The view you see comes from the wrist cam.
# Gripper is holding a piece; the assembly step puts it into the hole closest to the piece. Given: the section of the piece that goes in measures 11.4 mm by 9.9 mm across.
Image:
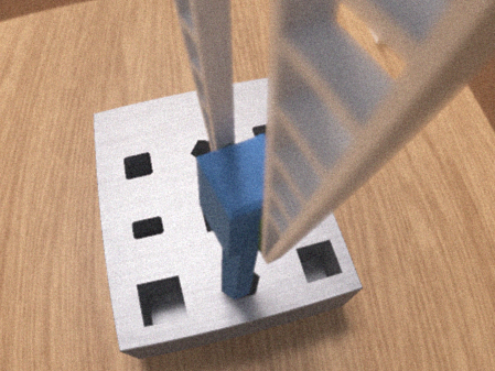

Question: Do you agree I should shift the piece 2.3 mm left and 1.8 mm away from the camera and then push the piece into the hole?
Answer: Not yet. That move goes the wrong way. Swing the piece's tail end 2° left and 3° towards the camera, pivoting on its lower end. Twist it 12° clockwise, as seen from its tail end. Move the piece 2.3 mm right and 1.8 mm away from the camera. Then push it straight in.
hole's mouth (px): [242, 281]
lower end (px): [235, 284]
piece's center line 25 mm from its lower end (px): [238, 256]
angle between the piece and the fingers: 7°
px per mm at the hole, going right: 2.8
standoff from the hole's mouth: 2.1 mm
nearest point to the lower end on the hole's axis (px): [242, 280]
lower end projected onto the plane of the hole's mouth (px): [235, 286]
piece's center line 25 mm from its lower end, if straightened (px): [235, 261]
